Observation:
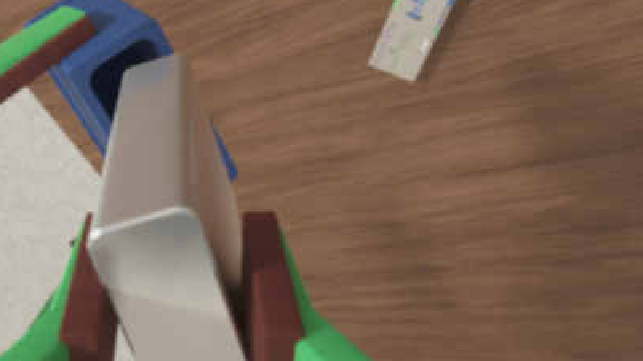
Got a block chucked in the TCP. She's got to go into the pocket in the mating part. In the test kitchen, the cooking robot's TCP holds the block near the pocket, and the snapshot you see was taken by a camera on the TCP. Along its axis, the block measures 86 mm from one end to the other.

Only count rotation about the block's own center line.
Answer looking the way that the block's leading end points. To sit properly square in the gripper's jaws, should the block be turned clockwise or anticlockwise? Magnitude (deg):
clockwise, 17 deg

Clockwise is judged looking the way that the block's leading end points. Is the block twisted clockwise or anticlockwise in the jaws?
anticlockwise
